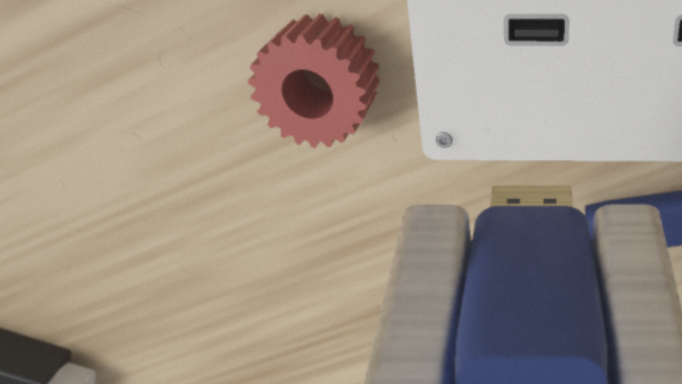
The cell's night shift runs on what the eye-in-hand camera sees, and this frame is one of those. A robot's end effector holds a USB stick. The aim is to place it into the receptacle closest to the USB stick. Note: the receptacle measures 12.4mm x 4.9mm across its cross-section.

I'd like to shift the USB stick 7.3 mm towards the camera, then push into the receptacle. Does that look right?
No. Swing the USB stick's back end 4° away from the camera, pivoting on its tip. Then make that move, and push it straight in.
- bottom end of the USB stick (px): [531, 198]
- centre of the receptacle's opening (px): [536, 30]
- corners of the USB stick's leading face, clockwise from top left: [492, 184], [571, 184], [570, 211], [493, 211]
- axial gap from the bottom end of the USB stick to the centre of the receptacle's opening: 61.4 mm
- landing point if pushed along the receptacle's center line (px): [535, 63]
